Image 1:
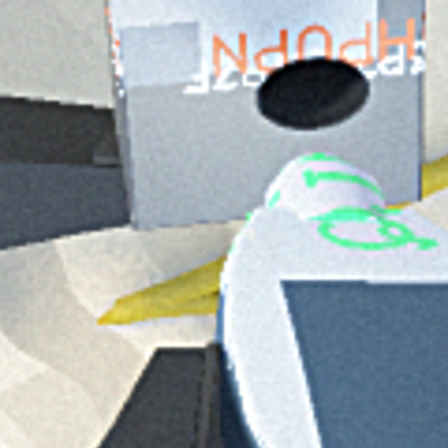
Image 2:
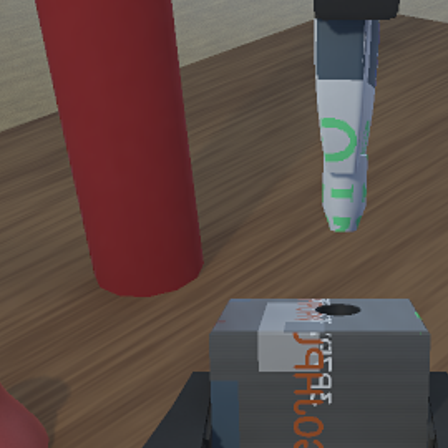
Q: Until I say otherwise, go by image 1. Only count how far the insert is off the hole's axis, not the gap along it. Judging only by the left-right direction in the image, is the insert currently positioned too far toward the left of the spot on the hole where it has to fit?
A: Yes

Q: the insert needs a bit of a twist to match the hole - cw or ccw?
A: ccw

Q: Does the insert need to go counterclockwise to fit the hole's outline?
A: Yes

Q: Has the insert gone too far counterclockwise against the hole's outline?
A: No
